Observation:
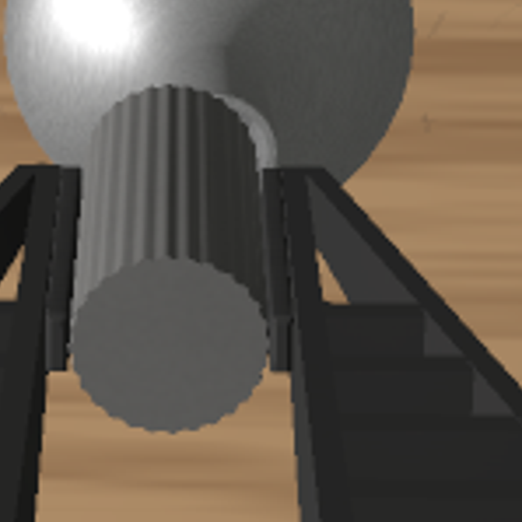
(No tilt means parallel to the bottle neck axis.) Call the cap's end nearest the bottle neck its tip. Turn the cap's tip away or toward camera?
away
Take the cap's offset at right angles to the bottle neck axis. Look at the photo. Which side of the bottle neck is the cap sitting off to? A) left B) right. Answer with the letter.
A
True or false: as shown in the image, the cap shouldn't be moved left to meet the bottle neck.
True
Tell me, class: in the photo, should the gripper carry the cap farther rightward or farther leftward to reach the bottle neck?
It should carry it farther rightward.
